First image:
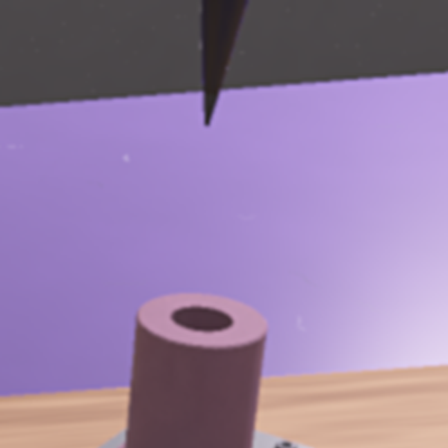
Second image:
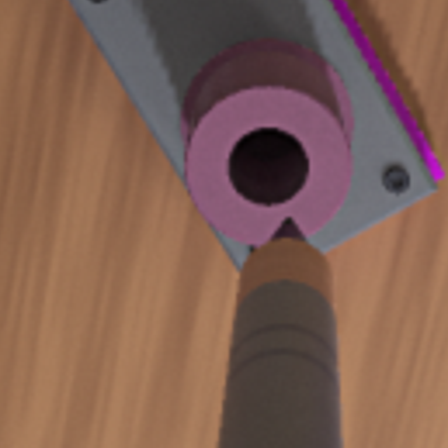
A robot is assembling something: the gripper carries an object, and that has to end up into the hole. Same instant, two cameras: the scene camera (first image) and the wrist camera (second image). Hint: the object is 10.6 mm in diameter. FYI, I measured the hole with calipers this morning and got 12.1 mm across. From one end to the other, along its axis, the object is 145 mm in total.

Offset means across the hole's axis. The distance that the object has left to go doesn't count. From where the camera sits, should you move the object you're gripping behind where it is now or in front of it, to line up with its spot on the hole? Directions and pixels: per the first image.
In front

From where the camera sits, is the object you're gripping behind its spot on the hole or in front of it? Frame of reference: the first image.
Behind

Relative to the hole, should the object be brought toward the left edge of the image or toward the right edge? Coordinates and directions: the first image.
It should be brought toward the right edge.

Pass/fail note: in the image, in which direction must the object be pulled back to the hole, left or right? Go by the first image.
Right

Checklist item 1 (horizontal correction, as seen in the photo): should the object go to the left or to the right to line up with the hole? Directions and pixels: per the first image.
Right
